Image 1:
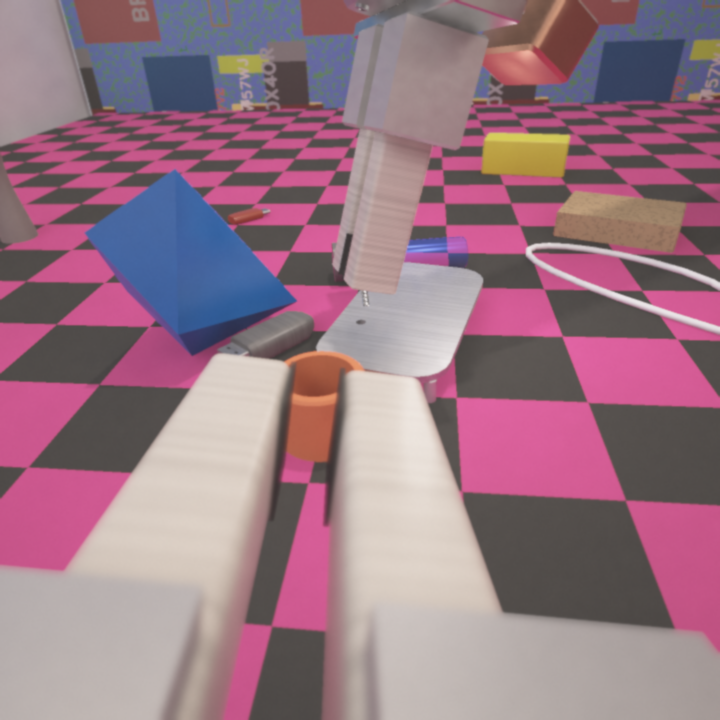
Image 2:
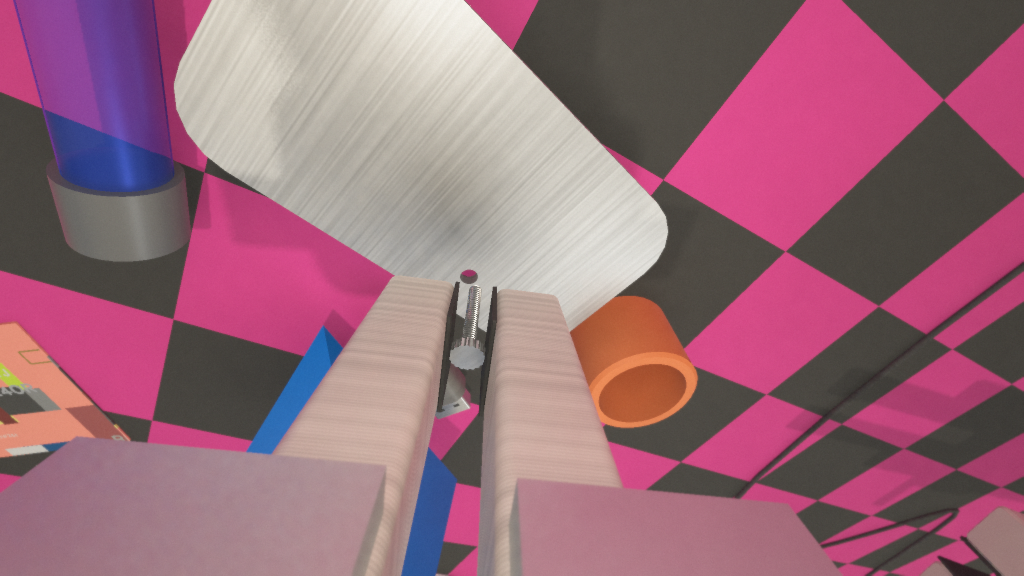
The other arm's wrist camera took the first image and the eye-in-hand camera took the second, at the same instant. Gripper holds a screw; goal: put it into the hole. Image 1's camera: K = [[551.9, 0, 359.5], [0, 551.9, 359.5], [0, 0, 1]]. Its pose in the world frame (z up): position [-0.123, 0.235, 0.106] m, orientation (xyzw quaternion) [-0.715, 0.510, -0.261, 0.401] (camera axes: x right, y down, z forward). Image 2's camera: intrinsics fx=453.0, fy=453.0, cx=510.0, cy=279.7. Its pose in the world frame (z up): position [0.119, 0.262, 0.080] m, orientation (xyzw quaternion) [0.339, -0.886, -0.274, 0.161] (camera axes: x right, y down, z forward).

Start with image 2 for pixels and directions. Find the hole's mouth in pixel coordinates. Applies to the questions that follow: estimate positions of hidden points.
x=469, y=276

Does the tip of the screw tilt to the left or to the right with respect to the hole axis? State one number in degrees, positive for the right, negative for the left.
7

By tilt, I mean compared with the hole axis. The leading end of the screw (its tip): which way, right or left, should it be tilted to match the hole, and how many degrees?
Left, 7°

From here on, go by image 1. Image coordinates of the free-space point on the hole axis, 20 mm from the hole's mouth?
x=359, y=279

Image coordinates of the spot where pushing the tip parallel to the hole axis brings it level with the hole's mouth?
x=366, y=322

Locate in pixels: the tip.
x=366, y=305

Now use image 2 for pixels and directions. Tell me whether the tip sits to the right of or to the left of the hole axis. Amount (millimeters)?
Right, 1.4 mm

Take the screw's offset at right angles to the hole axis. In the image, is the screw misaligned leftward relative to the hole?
No

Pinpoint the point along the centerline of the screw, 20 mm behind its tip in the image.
x=467, y=356

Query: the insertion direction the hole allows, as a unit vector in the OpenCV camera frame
[-0.10, -0.59, 0.80]

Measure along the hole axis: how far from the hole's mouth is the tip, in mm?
8.2 mm

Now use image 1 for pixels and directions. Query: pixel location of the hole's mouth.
x=360, y=322

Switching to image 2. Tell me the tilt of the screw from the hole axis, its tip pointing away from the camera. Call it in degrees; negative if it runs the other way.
-3

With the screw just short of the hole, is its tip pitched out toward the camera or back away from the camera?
Out toward the camera

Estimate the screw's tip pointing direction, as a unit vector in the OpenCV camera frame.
[0.02, -0.63, 0.77]

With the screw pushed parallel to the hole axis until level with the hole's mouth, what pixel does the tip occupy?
x=474, y=269

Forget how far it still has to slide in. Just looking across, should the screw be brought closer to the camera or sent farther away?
farther away

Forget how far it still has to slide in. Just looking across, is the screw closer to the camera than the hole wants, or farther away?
closer

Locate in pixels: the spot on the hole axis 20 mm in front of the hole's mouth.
x=471, y=332

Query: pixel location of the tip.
x=475, y=289
